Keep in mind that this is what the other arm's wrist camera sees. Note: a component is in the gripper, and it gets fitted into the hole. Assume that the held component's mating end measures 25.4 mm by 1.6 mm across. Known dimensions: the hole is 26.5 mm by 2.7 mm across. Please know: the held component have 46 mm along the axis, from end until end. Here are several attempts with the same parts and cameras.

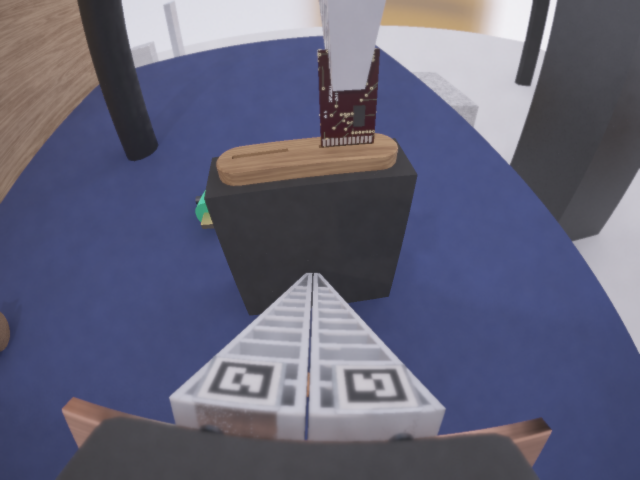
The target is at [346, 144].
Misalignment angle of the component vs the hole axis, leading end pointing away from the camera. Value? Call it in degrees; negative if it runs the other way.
-0.1
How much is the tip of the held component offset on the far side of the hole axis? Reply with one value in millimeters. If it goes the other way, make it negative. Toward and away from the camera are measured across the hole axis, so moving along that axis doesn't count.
0.2
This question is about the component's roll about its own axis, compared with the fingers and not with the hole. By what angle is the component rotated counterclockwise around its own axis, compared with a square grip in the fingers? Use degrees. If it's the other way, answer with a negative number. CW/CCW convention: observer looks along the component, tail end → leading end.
0.0
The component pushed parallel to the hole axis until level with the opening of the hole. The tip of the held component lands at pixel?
[347, 144]

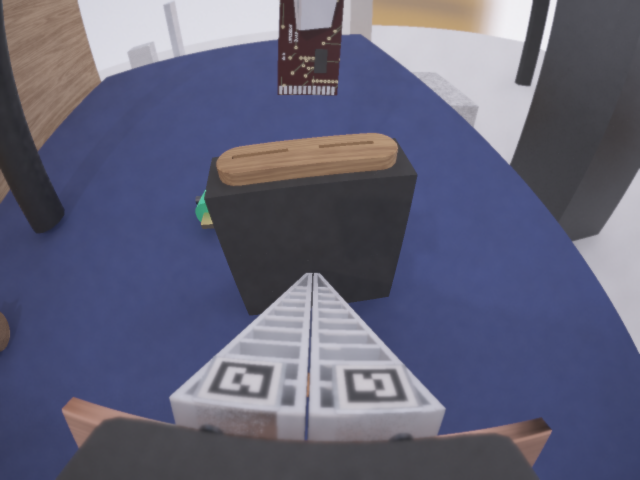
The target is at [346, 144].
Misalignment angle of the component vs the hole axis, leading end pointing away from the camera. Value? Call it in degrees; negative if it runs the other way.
-10.4
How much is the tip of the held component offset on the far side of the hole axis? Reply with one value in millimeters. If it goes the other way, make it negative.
-1.3
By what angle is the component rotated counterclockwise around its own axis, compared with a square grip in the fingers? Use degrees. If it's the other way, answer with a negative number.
-26.2
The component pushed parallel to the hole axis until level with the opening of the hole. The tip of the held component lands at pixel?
[310, 146]
